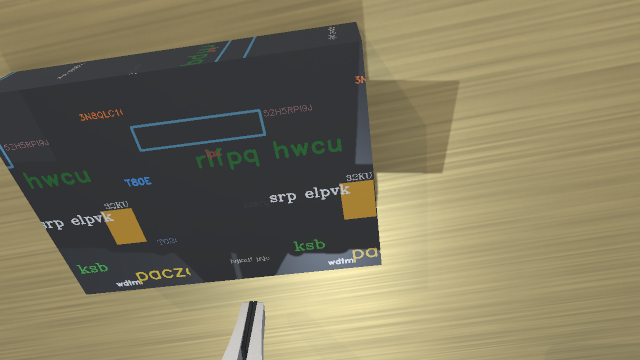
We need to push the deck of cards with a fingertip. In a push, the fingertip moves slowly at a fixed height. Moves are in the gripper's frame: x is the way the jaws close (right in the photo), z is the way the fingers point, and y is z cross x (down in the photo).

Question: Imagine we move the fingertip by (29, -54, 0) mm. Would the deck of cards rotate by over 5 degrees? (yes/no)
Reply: yes

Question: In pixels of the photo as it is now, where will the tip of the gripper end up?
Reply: (351, 163)

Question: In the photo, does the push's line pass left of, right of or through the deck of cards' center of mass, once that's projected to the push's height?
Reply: Right of it
